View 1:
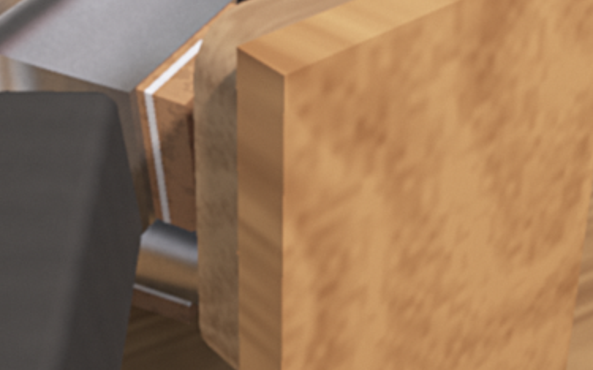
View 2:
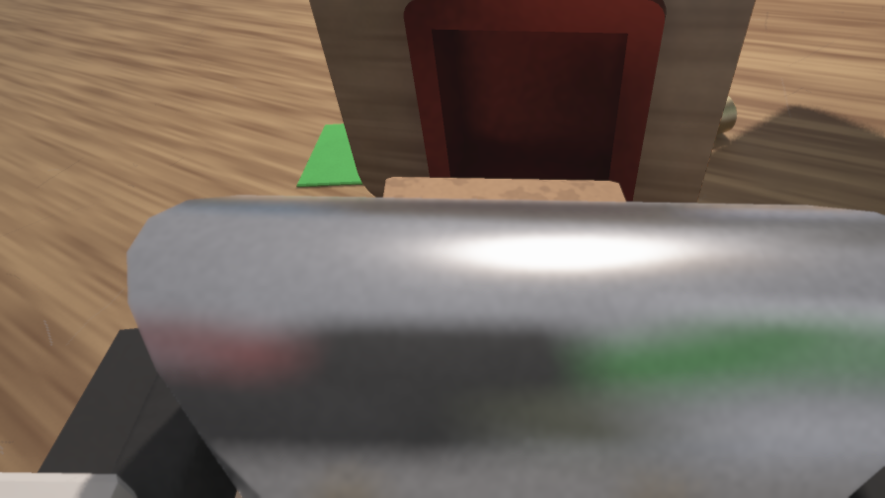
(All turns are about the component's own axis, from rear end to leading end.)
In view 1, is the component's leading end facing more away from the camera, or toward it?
Toward
